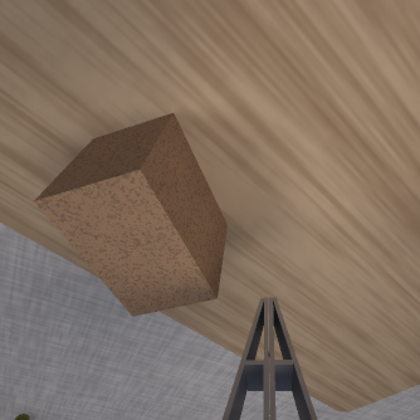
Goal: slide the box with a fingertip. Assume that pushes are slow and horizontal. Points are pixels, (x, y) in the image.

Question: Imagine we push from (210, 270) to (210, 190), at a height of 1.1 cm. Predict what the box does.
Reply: It slides, and turns counterclockwise by about 30° (seen from above).
